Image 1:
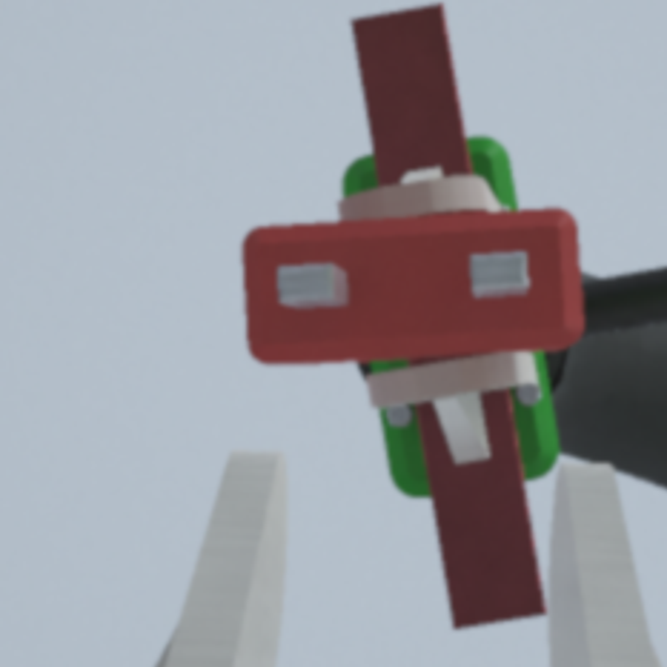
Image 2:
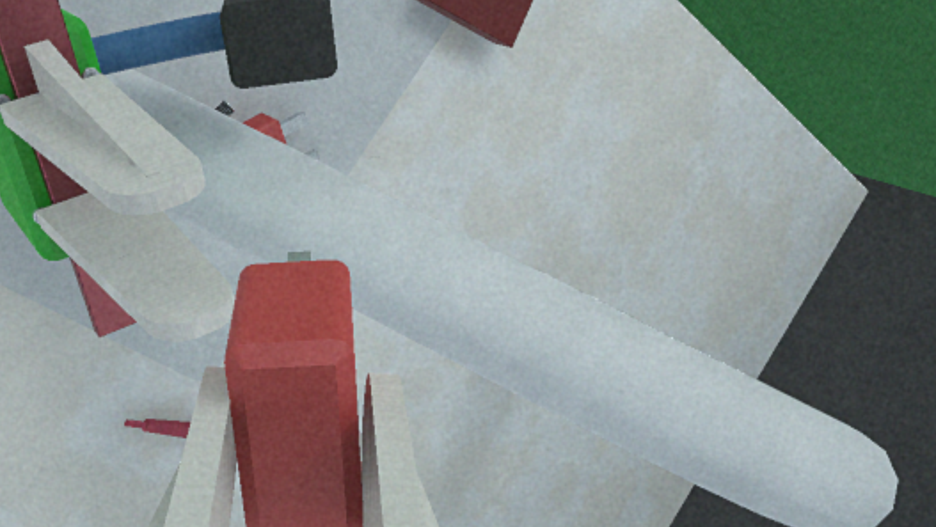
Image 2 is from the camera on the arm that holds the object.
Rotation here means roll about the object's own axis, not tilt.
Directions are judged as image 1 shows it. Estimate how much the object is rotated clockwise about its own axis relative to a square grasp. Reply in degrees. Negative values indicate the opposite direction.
6.3
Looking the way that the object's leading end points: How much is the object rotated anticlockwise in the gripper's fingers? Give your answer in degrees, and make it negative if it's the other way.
6.3
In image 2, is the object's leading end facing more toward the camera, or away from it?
away
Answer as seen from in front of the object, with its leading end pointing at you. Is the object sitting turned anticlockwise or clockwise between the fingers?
clockwise
